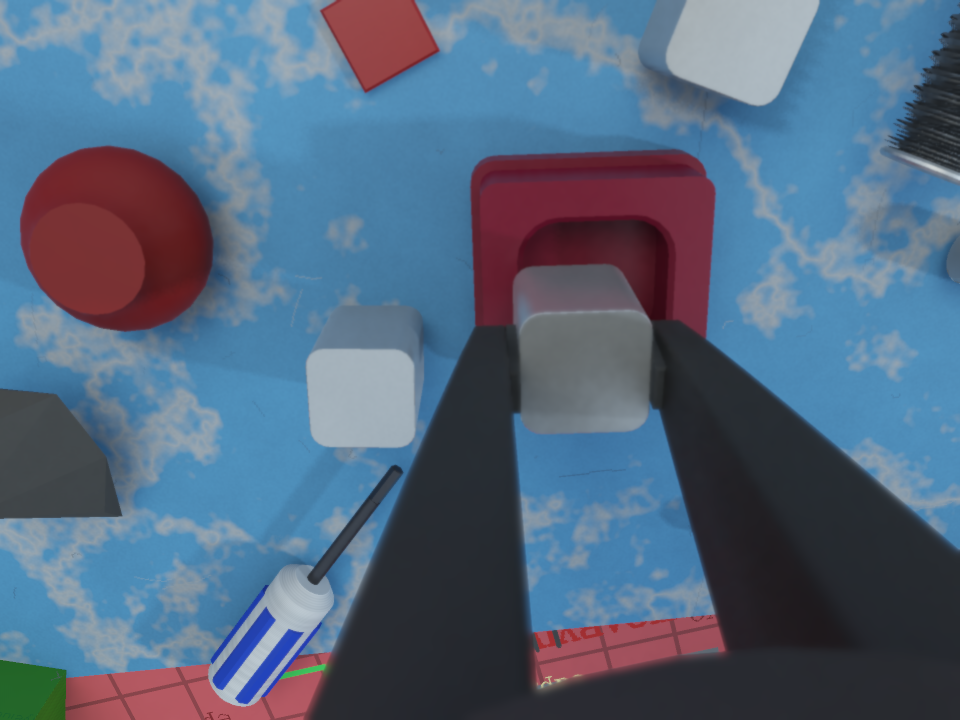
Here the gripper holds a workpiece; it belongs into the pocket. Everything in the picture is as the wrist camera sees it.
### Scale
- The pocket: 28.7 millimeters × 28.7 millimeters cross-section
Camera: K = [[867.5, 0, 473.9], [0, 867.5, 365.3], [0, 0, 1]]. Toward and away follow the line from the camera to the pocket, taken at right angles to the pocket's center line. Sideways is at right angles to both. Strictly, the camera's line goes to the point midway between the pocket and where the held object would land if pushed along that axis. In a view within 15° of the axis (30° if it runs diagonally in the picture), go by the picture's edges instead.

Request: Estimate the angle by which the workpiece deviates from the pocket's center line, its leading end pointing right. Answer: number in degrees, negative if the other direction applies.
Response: 0.0
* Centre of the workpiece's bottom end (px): [568, 318]
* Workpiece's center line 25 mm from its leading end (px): [582, 365]
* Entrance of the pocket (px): [595, 293]
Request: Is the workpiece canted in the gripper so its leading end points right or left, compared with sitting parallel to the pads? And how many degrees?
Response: 0.0 deg
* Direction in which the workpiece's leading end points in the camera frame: [0.01, -0.37, 0.93]
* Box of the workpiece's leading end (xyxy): [512, 263, 625, 371]
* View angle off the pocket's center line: 18.3 deg
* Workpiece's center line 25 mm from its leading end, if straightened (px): [582, 365]
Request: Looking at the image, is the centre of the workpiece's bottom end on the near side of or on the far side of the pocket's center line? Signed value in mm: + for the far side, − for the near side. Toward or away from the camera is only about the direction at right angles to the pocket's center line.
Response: 1
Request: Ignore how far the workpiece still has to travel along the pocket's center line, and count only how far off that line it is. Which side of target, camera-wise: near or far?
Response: Far.
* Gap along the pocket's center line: 4 mm
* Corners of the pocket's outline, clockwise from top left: [522, 224], [671, 219], [665, 358], [524, 363]
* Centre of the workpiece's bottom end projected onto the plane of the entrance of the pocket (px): [566, 311]
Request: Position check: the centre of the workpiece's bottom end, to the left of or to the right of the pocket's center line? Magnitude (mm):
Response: Left, 7 mm
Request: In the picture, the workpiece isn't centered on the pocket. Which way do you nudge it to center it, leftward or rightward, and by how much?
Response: Rightward, 7 mm
